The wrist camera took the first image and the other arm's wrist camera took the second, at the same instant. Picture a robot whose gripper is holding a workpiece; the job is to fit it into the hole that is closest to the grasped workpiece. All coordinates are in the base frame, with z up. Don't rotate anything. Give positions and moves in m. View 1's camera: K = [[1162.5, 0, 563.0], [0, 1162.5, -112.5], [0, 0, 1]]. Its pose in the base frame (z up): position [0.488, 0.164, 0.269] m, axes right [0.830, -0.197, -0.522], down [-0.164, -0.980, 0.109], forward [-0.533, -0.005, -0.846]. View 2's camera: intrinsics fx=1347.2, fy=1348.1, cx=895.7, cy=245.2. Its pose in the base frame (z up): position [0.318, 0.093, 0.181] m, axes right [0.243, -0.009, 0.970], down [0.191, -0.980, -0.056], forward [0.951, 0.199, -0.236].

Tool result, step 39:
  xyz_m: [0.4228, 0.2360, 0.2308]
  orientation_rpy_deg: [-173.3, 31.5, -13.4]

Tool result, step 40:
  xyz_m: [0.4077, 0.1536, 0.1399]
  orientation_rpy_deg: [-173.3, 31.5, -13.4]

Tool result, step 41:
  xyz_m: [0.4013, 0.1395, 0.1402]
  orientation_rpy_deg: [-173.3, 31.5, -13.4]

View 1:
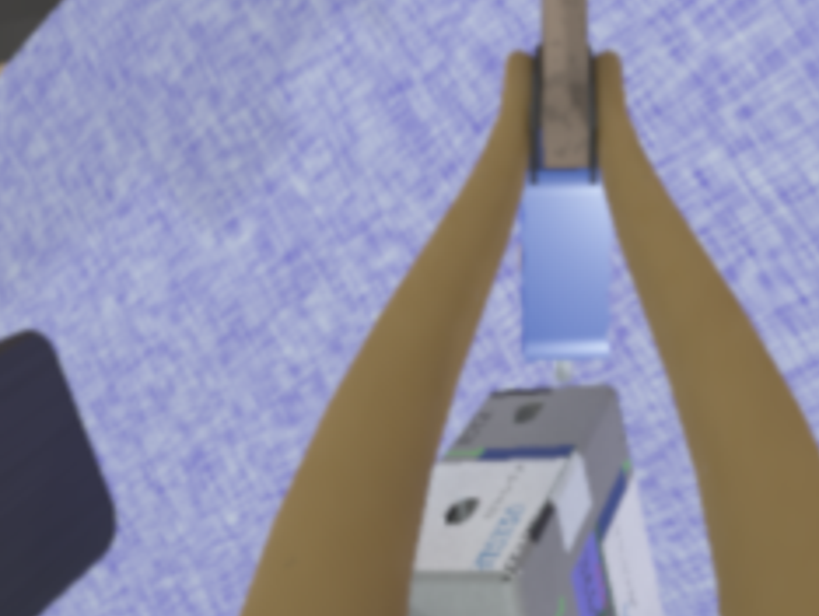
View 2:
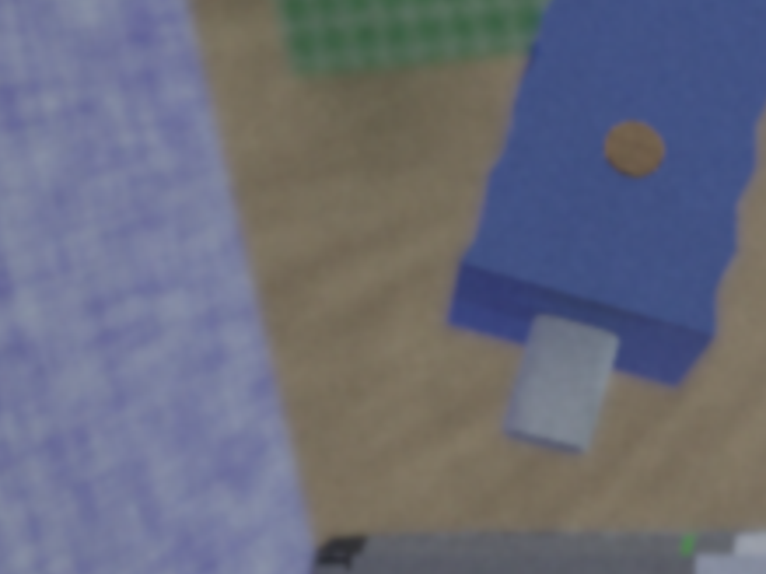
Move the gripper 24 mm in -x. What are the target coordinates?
[0.3773, 0.1395, 0.1402]
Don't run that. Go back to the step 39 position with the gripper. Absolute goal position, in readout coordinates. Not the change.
[0.4228, 0.2360, 0.2308]
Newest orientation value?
[-173.3, 31.5, -13.4]
